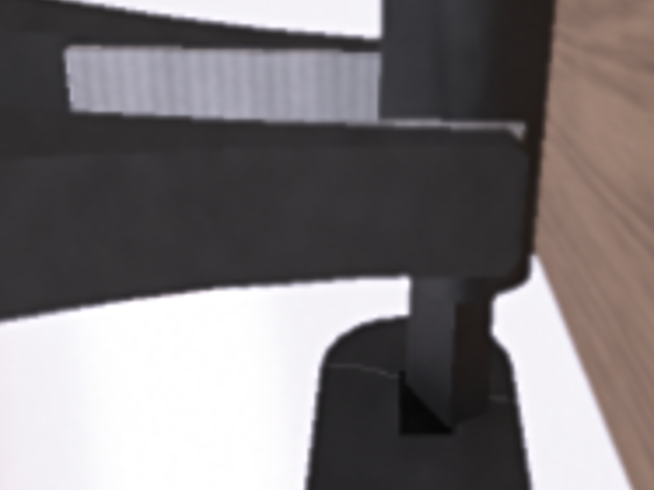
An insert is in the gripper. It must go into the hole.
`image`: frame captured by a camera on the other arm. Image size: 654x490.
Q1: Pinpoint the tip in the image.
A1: (445, 398)
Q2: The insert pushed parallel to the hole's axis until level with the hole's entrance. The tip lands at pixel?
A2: (445, 401)
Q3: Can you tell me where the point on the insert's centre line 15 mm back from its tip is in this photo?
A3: (456, 193)
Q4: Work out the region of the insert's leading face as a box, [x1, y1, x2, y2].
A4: [405, 370, 487, 429]
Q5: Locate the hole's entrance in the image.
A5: (428, 402)
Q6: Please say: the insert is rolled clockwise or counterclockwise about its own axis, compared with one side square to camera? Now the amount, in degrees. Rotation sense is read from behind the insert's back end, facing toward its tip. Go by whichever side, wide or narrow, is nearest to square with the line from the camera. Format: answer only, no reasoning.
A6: 36 degrees counterclockwise
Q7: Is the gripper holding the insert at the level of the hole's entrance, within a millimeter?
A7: Yes
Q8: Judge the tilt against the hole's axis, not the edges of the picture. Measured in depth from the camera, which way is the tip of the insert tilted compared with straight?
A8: Toward the camera
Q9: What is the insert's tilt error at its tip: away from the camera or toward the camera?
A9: The tip is off by 2° toward the camera.
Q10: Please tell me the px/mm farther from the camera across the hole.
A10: 10.5
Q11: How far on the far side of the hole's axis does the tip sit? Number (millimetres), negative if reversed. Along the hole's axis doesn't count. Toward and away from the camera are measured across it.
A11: 0.1
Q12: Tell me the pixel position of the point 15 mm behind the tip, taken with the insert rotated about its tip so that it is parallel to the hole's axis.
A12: (450, 197)
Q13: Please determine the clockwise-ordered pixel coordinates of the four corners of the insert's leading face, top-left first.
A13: (405, 384), (443, 370), (487, 413), (448, 429)
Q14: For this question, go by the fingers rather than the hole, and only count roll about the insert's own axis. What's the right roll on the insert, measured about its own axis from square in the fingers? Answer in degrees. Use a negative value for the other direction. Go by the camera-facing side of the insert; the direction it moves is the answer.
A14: 32
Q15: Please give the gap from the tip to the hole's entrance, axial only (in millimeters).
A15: 0.3
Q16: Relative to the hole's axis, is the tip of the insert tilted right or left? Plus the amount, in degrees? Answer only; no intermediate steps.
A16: 1 degree left
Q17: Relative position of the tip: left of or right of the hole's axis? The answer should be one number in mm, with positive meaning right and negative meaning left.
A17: 1.1
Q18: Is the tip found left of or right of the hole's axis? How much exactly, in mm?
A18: 1.1 mm right
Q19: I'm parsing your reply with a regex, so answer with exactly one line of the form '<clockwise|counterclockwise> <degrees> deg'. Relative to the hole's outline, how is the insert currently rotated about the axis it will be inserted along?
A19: counterclockwise 32 deg
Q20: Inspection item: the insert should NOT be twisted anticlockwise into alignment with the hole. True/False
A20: True
